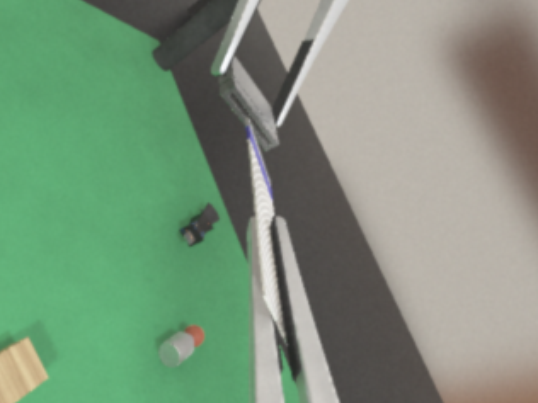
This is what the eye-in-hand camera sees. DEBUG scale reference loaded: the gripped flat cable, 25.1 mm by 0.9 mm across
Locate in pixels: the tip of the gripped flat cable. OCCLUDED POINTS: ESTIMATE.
[258, 150]

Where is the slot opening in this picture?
[251, 121]

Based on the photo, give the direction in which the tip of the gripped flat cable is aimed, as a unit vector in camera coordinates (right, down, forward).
[0.03, -0.71, 0.70]

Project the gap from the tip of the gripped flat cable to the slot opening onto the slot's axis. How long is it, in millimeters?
21 mm

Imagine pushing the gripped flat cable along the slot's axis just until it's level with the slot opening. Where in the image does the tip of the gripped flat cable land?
[251, 109]

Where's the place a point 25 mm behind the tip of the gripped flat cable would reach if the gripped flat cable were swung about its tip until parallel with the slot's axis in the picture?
[268, 213]

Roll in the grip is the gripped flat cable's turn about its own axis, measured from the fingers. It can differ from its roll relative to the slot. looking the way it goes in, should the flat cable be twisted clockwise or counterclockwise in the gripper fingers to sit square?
clockwise

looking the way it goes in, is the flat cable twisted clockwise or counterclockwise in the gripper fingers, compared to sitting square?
counterclockwise

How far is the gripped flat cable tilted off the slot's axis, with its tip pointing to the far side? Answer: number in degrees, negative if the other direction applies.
2

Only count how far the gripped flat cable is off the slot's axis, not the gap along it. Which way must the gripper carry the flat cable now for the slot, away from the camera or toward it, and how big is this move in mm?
Away from the camera, 5 mm.

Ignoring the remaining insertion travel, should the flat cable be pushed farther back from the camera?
Yes.

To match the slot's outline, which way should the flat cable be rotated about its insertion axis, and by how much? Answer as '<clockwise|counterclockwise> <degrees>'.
counterclockwise 15

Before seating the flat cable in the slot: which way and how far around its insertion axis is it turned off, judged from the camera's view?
clockwise 15°
